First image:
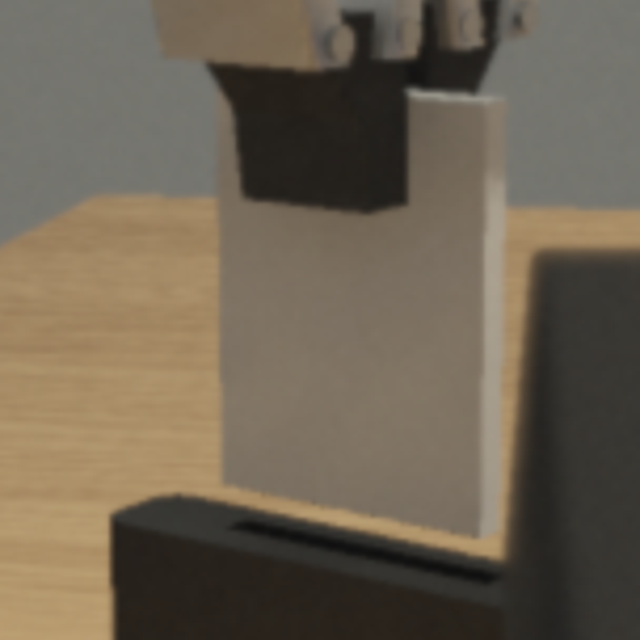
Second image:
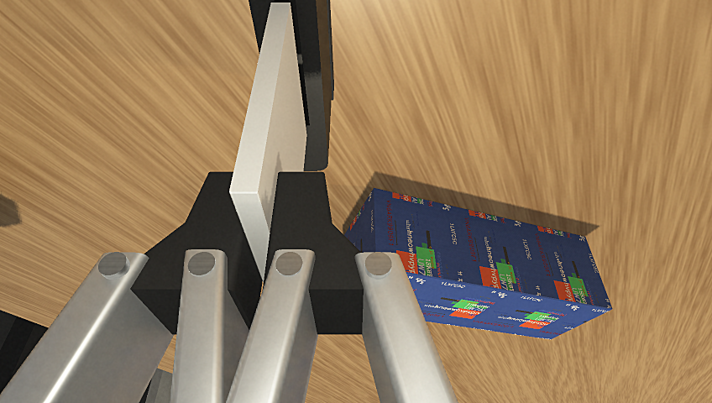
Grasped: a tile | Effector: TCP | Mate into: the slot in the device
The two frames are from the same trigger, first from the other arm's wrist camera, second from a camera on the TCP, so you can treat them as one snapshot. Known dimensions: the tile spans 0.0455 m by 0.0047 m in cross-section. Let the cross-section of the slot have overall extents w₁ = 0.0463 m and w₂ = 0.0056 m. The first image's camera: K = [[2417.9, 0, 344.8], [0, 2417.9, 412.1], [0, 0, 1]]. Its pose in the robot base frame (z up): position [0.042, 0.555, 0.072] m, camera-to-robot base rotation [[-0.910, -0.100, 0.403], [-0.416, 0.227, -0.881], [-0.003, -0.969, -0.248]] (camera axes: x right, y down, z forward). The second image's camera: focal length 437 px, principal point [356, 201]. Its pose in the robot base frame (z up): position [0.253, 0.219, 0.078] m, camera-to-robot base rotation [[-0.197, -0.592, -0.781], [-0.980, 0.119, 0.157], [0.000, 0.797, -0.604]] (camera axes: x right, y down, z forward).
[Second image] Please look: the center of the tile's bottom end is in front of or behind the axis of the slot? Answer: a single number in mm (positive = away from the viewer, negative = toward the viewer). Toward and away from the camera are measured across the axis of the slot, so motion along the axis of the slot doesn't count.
-1.1

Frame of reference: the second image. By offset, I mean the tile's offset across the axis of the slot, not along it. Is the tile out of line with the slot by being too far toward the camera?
Yes

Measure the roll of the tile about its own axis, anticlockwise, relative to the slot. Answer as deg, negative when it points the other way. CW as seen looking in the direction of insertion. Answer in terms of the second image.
0

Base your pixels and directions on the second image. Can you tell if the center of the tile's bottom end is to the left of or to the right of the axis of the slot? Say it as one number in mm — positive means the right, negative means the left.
-0.3

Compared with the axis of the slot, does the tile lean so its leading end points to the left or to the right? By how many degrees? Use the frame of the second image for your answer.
0°
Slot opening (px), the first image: [362, 550]
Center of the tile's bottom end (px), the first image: [355, 508]
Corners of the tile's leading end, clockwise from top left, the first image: [221, 485], [241, 478], [499, 532], [480, 540]
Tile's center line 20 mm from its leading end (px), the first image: [356, 372]
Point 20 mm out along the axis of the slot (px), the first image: [362, 415]
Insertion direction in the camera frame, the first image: [0.00, 0.97, 0.25]
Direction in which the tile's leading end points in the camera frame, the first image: [0.00, 0.97, 0.25]
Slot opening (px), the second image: [293, 68]
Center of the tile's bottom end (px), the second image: [291, 77]
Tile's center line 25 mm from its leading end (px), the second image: [282, 139]
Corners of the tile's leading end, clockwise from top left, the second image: [271, 2], [290, 2], [306, 134], [292, 134]
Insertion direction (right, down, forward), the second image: [0.00, -0.80, 0.60]
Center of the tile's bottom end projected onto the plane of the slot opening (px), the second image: [293, 64]
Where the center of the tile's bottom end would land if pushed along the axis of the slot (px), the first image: [356, 549]

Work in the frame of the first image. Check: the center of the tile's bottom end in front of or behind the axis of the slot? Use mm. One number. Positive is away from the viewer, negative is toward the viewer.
+0.6
